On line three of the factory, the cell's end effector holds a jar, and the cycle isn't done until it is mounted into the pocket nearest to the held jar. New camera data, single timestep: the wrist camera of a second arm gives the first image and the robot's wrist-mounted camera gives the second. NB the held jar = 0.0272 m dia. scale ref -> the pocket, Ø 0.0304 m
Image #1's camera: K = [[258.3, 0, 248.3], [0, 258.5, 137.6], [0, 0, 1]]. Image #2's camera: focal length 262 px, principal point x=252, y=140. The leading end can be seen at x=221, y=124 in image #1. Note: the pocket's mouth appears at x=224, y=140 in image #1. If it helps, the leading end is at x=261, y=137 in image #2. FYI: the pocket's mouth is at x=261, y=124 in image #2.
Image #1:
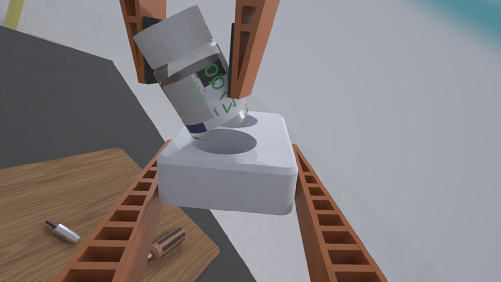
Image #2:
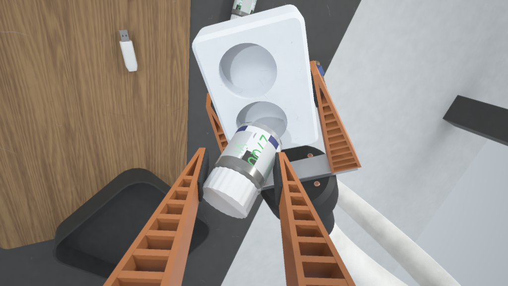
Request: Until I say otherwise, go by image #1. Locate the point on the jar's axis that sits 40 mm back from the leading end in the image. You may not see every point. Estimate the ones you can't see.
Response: x=172, y=33

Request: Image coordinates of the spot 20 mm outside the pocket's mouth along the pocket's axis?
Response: x=226, y=96

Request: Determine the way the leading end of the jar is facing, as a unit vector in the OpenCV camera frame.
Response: [0.40, 0.80, 0.44]

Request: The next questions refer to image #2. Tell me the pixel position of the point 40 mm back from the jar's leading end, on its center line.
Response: x=227, y=195

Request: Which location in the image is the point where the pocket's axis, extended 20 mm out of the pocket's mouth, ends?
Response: x=262, y=144

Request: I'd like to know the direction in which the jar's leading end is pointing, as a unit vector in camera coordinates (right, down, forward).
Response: [0.43, -0.72, 0.55]

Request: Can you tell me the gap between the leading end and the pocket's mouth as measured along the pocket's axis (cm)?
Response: 0.9 cm

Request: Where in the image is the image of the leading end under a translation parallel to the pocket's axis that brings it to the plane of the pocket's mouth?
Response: x=260, y=128

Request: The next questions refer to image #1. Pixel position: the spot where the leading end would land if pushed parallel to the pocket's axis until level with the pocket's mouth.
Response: x=220, y=142

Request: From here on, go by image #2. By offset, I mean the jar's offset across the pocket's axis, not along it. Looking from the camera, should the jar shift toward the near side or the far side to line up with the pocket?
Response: Near side

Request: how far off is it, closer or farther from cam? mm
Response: farther, 3 mm

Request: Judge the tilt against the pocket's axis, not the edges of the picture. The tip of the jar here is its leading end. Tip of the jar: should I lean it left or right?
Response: Left.

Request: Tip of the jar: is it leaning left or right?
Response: Right.

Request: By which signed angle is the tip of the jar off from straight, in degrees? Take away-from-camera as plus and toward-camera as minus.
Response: -14°
